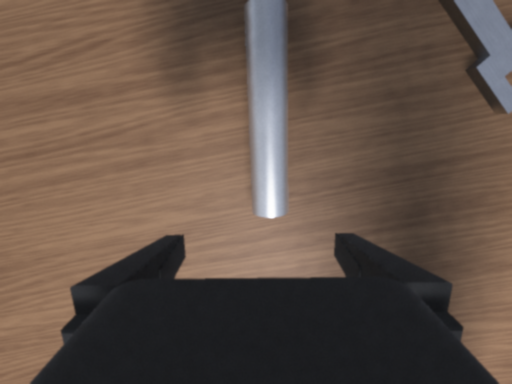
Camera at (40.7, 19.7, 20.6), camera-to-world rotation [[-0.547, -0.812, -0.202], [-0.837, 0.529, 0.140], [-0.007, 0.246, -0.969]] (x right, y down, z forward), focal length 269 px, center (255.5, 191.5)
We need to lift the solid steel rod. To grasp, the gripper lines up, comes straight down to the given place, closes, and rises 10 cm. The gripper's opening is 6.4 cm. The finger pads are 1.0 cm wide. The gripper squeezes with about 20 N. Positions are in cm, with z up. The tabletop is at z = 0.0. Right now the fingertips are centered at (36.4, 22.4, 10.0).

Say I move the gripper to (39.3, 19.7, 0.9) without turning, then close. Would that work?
Yes.
